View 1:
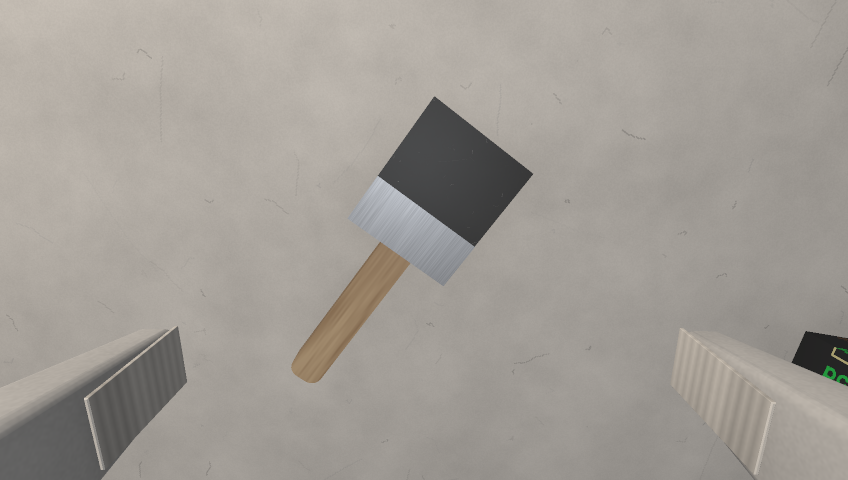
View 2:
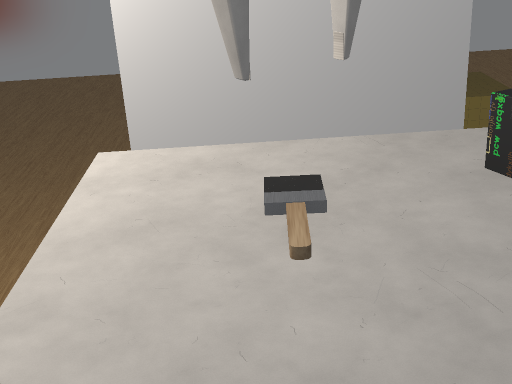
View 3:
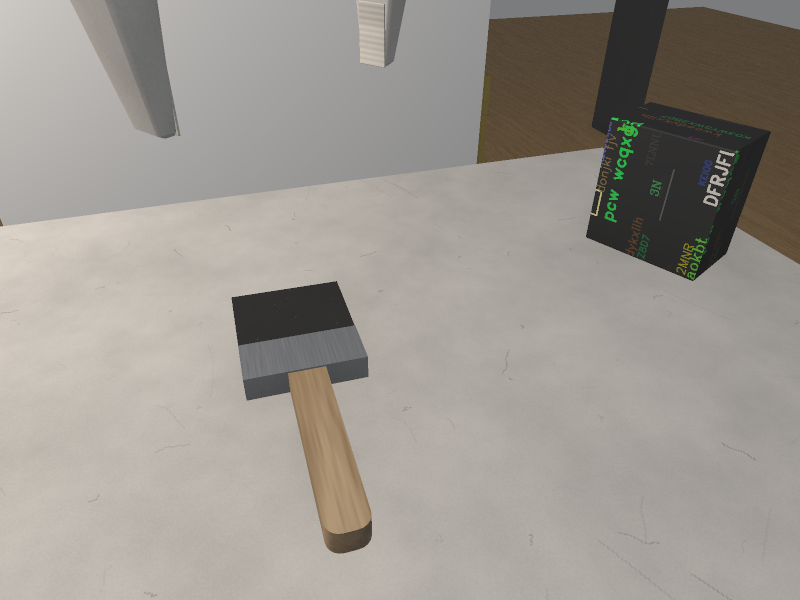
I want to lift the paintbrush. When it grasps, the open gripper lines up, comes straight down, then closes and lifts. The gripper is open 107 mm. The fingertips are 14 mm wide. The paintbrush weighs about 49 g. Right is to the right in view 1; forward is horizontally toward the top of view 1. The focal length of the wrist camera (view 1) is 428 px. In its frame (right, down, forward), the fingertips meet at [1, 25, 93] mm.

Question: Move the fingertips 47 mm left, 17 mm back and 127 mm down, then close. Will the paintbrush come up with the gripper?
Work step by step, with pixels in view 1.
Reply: Open fingertips: [233, 256] and [440, 256]
Their height above the table: 7 mm
Way in: a finger hits the paintbrush at [441, 272].
Answer: No.

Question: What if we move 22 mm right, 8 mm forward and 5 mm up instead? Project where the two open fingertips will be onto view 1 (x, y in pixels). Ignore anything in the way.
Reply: [270, 331] and [805, 333]

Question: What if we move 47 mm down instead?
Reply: [263, 279] and [594, 280]

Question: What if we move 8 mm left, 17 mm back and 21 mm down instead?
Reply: [205, 368] and [593, 370]

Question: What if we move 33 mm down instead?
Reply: [245, 295] and [611, 296]
